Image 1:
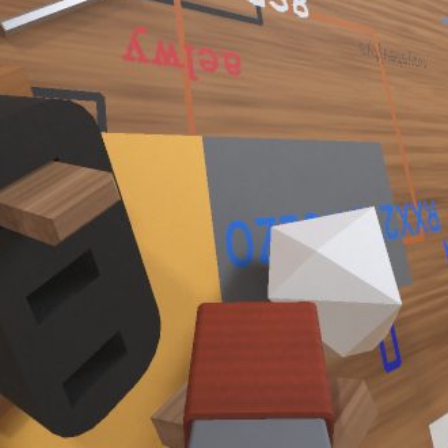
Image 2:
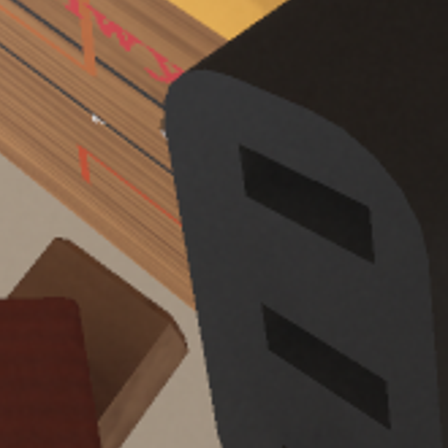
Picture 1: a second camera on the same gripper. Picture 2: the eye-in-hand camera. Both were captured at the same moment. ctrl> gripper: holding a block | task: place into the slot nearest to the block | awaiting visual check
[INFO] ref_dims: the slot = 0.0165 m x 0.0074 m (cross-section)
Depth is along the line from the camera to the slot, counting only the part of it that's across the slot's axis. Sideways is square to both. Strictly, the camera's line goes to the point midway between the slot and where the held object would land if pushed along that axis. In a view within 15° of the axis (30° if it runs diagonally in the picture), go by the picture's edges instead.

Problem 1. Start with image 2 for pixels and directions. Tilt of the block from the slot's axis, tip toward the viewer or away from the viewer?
Toward
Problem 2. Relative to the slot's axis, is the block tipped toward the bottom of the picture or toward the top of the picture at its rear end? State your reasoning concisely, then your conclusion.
Tip at [124, 285]
10 mm back along its center line: [59, 370]
If it were straight, that would be at [48, 347]
The difference has a component of 24.7 px toward the bottom of the picture
At about 11.63 px/mm, that's 24.7 / 11.63 = 2.1 mm
Its rear end leans asin(2.1 / 10) = 12° that way, so its tip points toward the top of the picture
Final answer: Down
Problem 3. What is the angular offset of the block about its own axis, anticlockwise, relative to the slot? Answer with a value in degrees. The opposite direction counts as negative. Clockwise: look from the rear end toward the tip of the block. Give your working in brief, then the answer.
Across its tip, its midline runs from [76, 249] to [178, 325]
Matched to the slot, that would run from [78, 252] to [175, 321]
So it's rolled about 6° clockwise
Final answer: -6
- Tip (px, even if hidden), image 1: [180, 403]
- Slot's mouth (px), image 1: [97, 367]
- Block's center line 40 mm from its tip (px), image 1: [325, 427]
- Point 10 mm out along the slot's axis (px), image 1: [124, 383]
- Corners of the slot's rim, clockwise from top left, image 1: [61, 384], [119, 329], [128, 353], [72, 409]
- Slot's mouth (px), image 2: [303, 201]
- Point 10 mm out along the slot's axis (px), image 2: [242, 253]
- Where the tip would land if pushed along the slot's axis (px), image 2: [272, 165]
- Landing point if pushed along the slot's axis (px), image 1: [112, 365]
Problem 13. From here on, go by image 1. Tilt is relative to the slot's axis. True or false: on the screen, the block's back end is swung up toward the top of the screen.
True
